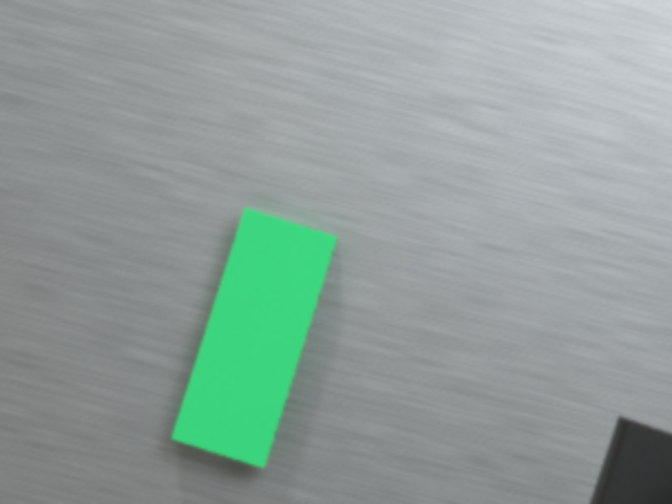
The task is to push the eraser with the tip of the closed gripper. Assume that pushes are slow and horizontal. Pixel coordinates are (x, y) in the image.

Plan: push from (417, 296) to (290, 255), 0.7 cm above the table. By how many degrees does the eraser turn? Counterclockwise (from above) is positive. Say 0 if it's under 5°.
38
